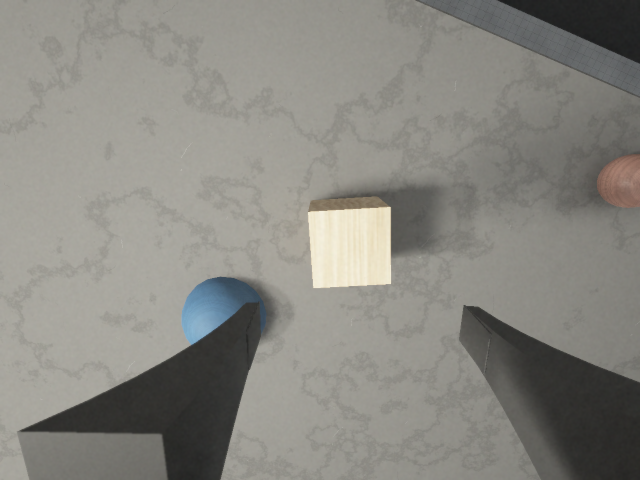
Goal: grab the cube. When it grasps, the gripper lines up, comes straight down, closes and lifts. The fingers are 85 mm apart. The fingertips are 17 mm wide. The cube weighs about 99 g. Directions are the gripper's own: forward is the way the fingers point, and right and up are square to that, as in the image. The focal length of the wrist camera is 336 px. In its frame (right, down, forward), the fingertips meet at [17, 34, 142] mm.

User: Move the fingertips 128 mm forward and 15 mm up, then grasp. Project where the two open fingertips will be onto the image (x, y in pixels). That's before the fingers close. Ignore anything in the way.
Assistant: [288, 222] and [397, 224]

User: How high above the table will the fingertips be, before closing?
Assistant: 20 mm

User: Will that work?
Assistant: Yes.
